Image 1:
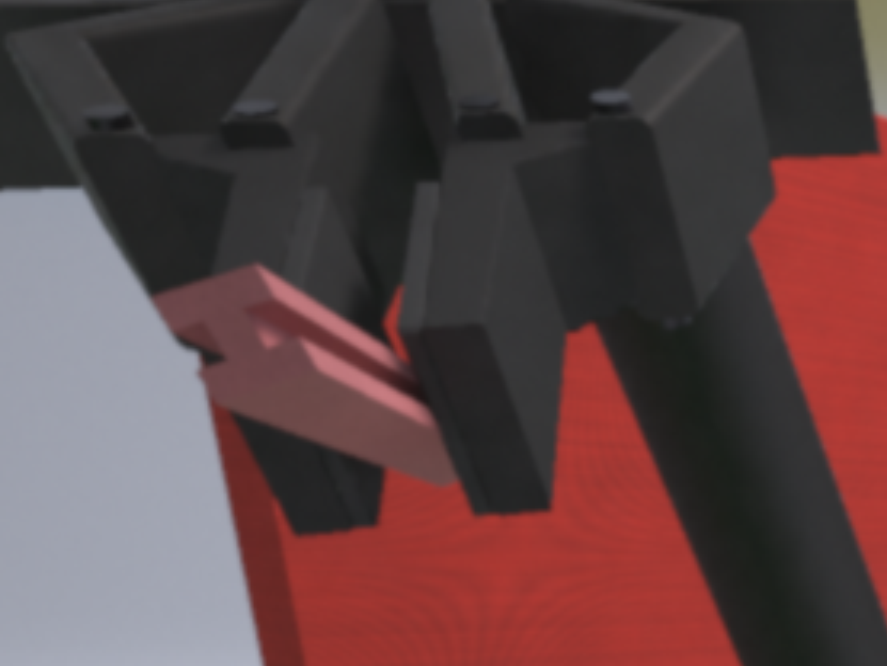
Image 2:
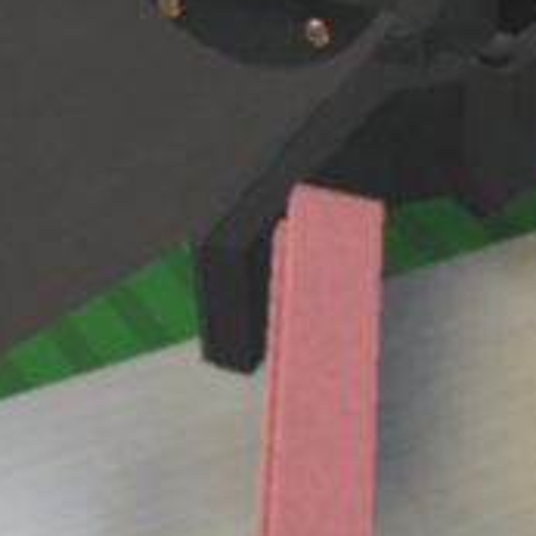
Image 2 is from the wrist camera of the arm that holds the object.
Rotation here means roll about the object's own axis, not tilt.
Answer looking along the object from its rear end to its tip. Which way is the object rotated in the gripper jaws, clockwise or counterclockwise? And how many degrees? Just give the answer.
14.0° clockwise

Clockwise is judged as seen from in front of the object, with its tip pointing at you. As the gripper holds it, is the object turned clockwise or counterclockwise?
Counterclockwise

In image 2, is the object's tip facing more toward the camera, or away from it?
Away
